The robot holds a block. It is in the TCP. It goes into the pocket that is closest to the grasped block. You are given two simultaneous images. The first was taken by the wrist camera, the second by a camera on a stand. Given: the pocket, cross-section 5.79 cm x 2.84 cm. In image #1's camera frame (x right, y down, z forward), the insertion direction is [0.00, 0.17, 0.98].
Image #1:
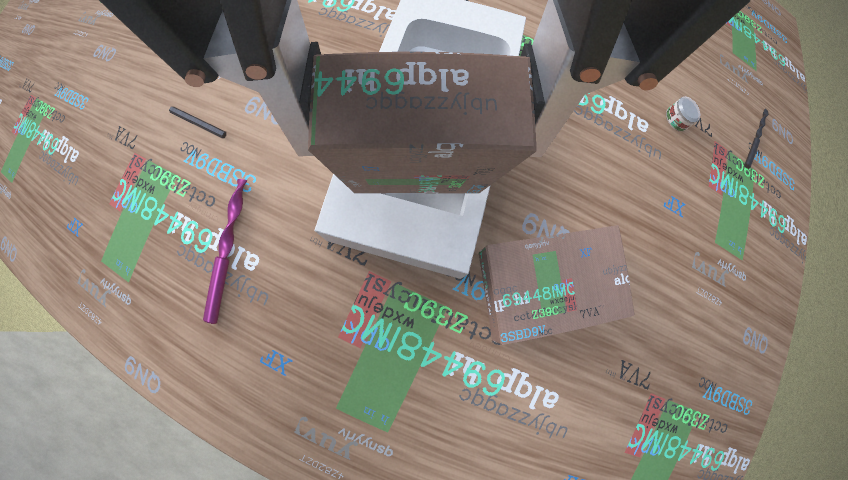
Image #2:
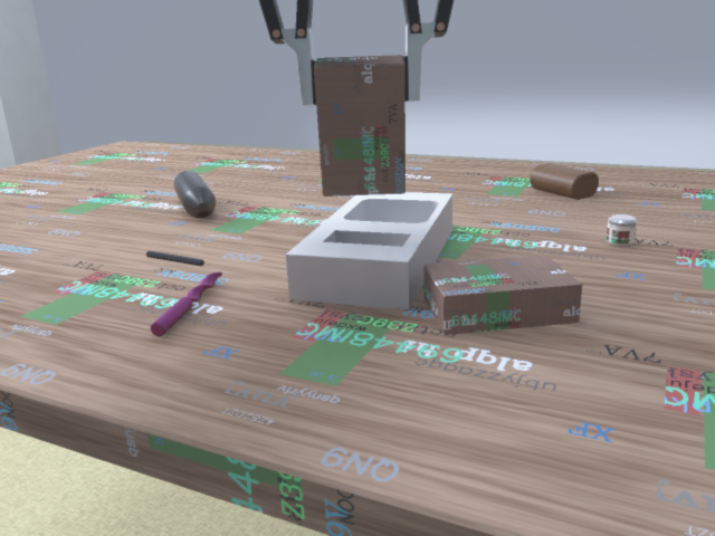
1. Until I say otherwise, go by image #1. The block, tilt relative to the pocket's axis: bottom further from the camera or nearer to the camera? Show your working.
Bottom at x=416, y=165
50 mm back along its center line: x=419, y=135
If it were straight, that would be at x=419, y=112
The difference has a component of 21.5 px nearer to the camera
At about 2.73 px/mm, that's 21.5 / 2.73 = 7.9 mm
Its top leans asin(7.9 / 50) = 9° that way, so its bottom points further from the camera
Answer: Further

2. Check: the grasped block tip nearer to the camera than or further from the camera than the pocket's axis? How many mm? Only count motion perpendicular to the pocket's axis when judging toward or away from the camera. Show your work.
Image #1: bottom at x=416, y=165, pocket at x=417, y=177
Image #2: bottom at x=364, y=188, pocket at x=367, y=238
Let g be the gap along the axis, d the offset away from image #1's camera, and s the offset to the right in image #1
s ≈ -0.5 mm
In image #1 it looks 5.3 mm out along the axis: 0.32 g + 0.95 d = 5.3
In image #2 it looks 33.7 mm out along the axis: 0.95 g + 0.31 d - 0.02 s = 33.7
Solving: g = 37.8 mm, d = -7.2 mm
Answer: Nearer, 7.2 mm

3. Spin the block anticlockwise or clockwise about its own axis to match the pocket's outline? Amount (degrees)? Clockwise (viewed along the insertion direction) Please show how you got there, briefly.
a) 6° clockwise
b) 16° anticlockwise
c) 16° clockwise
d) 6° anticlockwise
Across its bottom, its midline runs from x=357, y=165 to x=476, y=165
Matched to the pocket, that would run from x=359, y=149 to x=474, y=181
So it's rolled about 16° anticlockwise
Answer: c
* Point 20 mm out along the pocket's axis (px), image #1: x=417, y=164
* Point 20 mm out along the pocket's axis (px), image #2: x=366, y=210
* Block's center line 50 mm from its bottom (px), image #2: x=361, y=116
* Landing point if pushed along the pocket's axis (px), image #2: x=366, y=241
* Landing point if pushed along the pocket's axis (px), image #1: x=415, y=189
